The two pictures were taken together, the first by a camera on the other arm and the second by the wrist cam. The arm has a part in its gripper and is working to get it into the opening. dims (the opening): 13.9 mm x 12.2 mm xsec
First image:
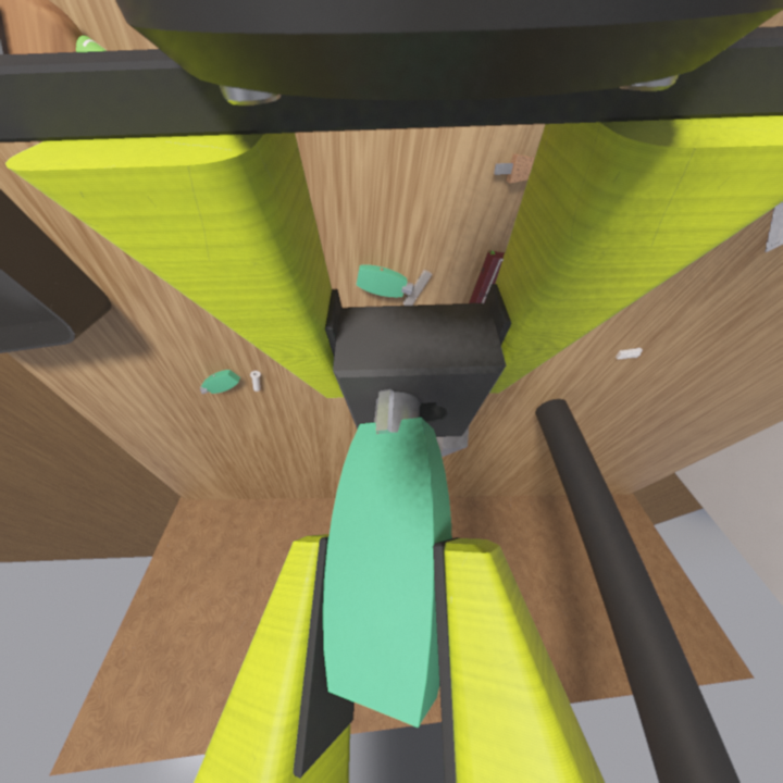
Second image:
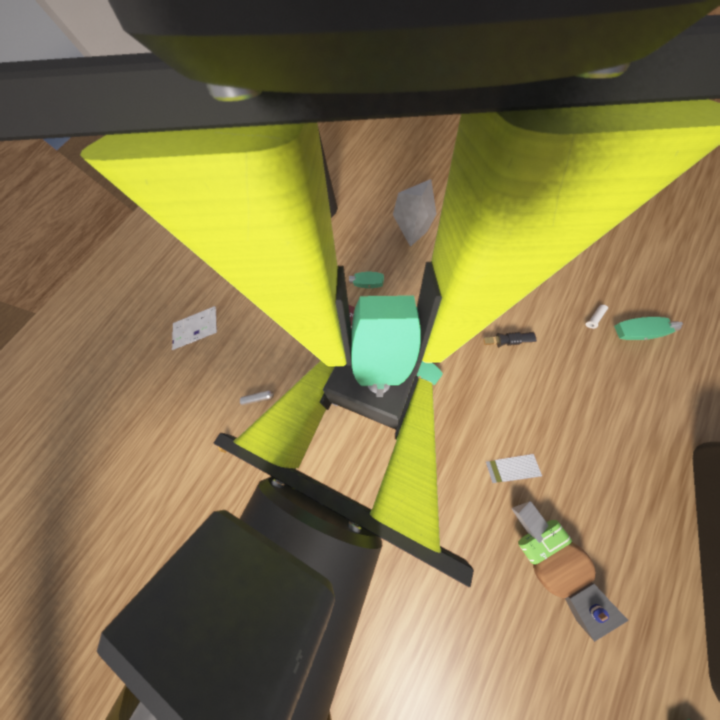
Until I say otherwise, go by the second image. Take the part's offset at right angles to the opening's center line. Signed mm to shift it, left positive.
2.0 mm

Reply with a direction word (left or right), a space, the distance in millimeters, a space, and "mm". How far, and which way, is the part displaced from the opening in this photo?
right 2.0 mm

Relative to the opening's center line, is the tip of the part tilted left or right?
left

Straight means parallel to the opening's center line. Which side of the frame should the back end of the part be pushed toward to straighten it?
Left

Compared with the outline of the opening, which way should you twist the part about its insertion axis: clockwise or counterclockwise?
Twist it clockwise.

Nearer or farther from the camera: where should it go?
farther

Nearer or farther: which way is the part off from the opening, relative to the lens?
Nearer

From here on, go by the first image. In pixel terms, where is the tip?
(397, 400)

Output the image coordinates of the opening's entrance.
(426, 414)

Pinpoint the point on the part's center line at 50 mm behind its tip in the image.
(383, 679)

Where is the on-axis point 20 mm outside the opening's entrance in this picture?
(433, 488)

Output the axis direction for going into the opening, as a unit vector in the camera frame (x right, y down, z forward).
[-0.02, -0.86, 0.51]

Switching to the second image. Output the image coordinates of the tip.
(378, 382)

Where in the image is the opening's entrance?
(371, 358)

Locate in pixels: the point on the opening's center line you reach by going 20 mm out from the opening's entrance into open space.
(368, 335)

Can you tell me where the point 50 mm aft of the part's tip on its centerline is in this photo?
(387, 311)

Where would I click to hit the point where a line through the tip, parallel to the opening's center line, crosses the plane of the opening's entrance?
(378, 383)

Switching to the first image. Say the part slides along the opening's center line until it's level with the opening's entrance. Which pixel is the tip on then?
(397, 398)

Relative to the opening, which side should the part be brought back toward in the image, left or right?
Right

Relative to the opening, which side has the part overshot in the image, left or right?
Left
